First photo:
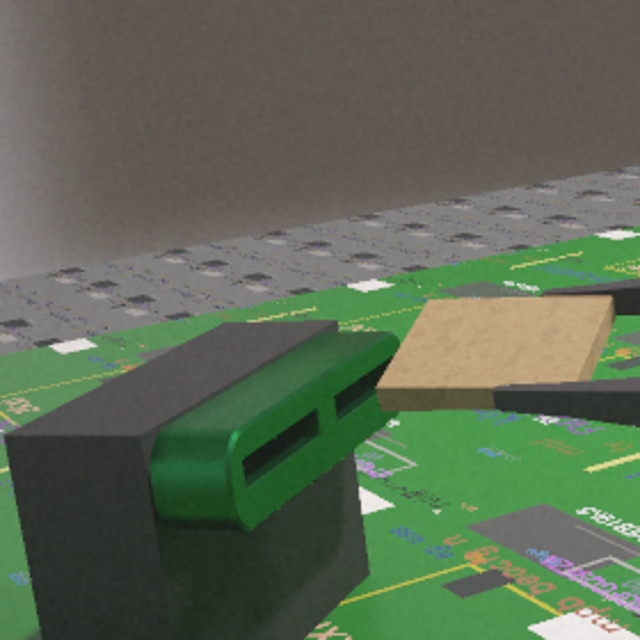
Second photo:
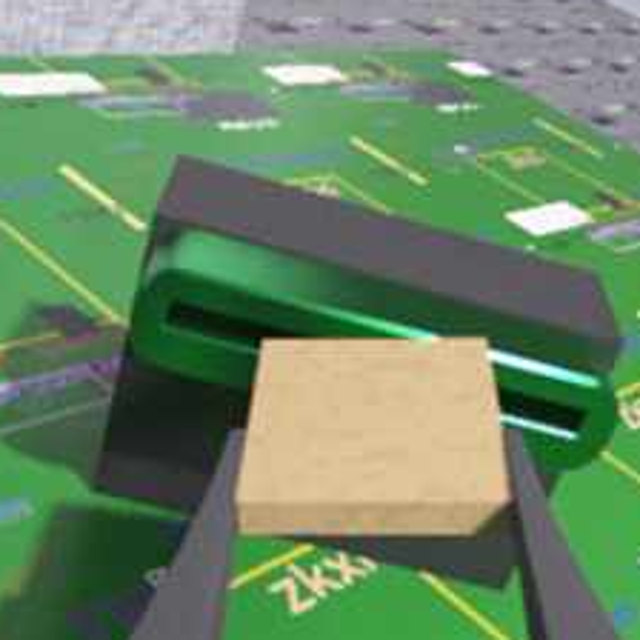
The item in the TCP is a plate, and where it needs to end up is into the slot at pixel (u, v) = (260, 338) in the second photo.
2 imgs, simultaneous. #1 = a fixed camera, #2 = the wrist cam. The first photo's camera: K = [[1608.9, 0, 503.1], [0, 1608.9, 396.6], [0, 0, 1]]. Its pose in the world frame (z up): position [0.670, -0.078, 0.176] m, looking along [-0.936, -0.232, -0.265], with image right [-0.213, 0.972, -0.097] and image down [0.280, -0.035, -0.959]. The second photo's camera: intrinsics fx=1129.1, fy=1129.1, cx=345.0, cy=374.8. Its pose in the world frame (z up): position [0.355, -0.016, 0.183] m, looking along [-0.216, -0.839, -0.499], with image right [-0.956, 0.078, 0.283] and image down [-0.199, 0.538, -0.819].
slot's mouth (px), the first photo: x=283, y=446
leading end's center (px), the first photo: x=405, y=353
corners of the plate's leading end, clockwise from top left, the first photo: x=427, y=299, x=433, y=321, x=380, y=411, x=374, y=387
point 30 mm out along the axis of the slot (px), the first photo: x=398, y=447
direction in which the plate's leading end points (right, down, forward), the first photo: [-0.94, 0.01, 0.33]
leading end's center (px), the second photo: x=374, y=354
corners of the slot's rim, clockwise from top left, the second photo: x=168, y=299, x=358, y=350, x=349, y=376, x=161, y=327
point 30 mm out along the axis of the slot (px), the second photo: x=247, y=417
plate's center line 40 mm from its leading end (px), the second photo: x=374, y=484
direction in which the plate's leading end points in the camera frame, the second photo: [0.02, -0.51, 0.86]
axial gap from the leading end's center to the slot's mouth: 26 mm
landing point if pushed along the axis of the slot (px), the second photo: x=374, y=290
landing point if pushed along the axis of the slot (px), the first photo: x=308, y=354
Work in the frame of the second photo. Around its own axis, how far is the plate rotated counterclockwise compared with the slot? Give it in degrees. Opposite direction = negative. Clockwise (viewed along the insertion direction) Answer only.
17
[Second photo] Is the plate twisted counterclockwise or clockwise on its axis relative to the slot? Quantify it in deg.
counterclockwise, 17°
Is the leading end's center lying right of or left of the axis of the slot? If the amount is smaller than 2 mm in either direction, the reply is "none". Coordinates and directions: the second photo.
right
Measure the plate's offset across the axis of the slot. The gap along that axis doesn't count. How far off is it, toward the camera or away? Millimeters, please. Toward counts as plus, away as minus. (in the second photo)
+14 mm
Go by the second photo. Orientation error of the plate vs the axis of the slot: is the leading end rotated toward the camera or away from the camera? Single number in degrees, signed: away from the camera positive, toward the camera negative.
0
